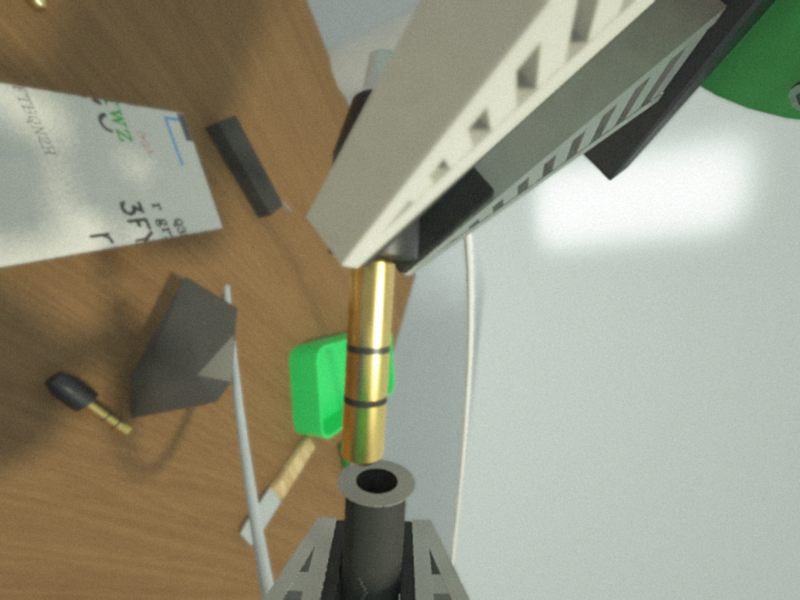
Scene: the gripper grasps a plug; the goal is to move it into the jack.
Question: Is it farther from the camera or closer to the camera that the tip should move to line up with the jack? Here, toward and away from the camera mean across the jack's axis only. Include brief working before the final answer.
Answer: Tip at [362, 458], jack at [376, 480]
Gap along the axis ≈ 4.8 mm
Pushed straight in, it lands at [360, 488]
Its miss has a component of 8.5 px closer to the camera
Scale that way ≈ 4.0 px/mm
Offset = 8.5 / 4.0 = 2.1 mm
Answer: Farther
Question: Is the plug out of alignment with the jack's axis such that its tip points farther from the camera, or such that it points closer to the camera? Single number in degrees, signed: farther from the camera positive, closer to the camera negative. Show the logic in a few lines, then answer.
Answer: If it were straight, the plug would be seen about 61° from end-on
It's seen about 61° from end-on
Its back end leans 61 - 61 = 0°
Answer: 0
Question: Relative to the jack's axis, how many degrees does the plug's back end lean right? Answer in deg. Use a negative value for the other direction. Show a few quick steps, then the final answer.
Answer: Tip at [362, 458]
20 mm back along its center line: [369, 326]
If it were straight, that would be at [369, 326]
The difference has a component of 0.0 px left
At about 6.93 px/mm, that's 0.0 / 6.93 = 0.0 mm
Its back end leans asin(0.0 / 20) = 0° that way
Answer: 0
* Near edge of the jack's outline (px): [376, 494]
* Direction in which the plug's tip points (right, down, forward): [-0.06, 0.99, 0.09]
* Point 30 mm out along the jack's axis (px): [388, 291]
